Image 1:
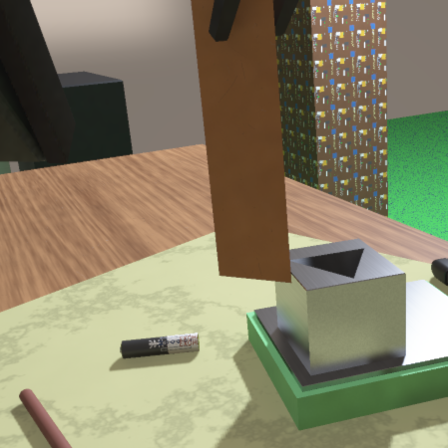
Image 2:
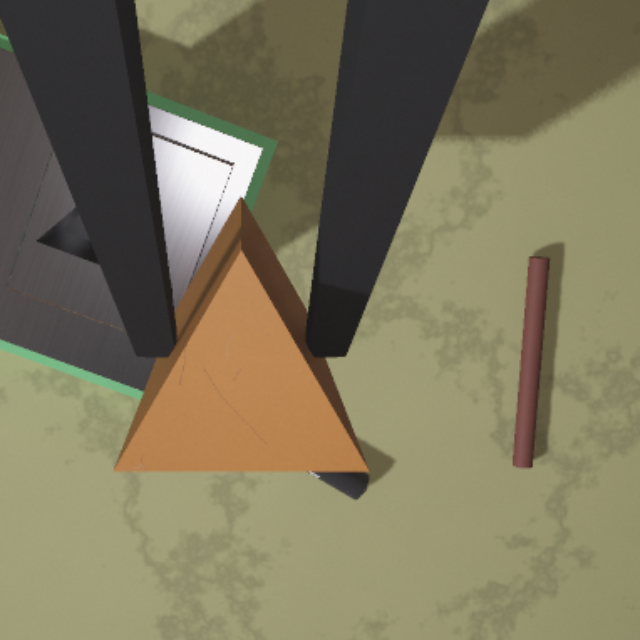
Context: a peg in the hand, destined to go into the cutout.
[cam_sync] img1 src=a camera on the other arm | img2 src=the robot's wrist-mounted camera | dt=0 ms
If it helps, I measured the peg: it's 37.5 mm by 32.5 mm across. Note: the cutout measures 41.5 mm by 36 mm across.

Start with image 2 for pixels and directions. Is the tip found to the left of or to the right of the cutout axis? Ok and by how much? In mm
34.8 mm right

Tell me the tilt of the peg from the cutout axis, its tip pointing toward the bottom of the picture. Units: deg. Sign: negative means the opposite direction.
0

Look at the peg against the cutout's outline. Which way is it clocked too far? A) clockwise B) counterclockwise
B

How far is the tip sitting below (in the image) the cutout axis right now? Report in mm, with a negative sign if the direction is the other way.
12.4

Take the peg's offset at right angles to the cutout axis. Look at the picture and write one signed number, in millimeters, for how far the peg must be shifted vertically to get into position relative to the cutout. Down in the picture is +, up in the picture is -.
-12.4 mm

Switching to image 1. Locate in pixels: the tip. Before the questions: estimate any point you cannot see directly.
(264, 271)

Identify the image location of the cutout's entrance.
(335, 261)

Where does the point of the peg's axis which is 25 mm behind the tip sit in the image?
(260, 221)

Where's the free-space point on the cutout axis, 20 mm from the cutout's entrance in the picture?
(334, 223)

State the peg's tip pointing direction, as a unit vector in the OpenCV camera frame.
[0.07, 0.95, 0.32]

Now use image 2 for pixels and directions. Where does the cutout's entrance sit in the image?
(118, 227)

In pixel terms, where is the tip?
(241, 271)

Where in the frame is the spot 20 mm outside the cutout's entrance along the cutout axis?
(109, 233)

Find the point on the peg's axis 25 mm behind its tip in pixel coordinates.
(241, 284)

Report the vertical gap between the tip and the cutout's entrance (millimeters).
1.6

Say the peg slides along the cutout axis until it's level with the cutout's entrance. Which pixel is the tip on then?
(241, 270)

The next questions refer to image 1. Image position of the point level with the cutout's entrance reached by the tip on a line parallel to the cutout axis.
(264, 274)
